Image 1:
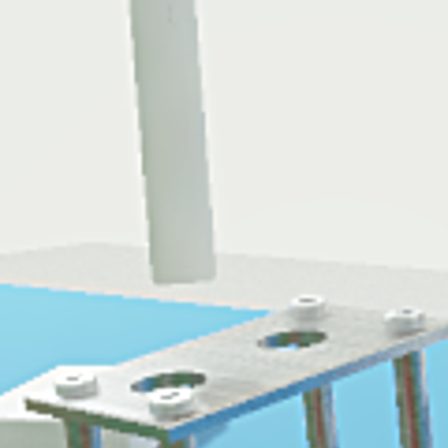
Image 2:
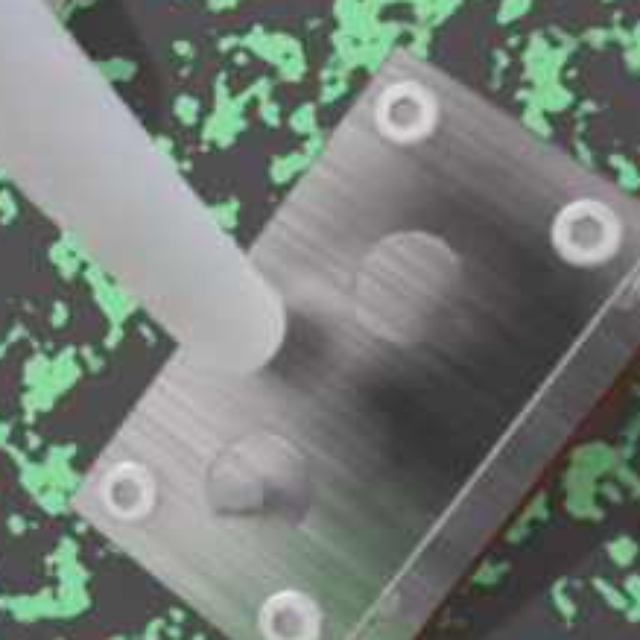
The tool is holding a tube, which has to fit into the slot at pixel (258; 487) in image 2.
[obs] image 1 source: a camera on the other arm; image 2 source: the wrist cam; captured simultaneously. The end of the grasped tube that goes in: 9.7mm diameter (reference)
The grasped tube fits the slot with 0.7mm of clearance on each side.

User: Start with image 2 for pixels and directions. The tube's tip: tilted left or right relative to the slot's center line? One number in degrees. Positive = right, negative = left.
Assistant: -0.4
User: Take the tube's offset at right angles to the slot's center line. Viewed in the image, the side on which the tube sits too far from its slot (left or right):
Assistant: Right
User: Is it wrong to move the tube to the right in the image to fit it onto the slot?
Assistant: Yes
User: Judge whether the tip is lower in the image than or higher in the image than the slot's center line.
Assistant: higher
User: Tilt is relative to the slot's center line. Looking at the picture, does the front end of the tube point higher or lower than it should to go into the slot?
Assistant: lower
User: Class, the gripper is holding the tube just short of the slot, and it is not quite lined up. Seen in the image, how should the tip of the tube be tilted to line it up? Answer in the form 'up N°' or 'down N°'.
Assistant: up 10.7°
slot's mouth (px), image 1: (168, 382)
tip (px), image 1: (184, 282)
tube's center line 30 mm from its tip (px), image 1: (168, 76)
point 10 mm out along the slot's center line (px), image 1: (159, 314)
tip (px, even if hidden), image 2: (237, 329)
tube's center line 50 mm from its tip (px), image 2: (65, 139)
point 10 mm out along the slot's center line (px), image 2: (232, 485)
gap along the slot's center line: 10.9 mm
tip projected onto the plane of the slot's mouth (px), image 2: (265, 338)
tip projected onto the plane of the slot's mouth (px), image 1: (193, 354)
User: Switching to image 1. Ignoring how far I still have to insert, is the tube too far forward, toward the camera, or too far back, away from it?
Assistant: It's too far back.
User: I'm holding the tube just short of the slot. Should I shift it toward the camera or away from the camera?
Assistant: I should shift it toward the camera.
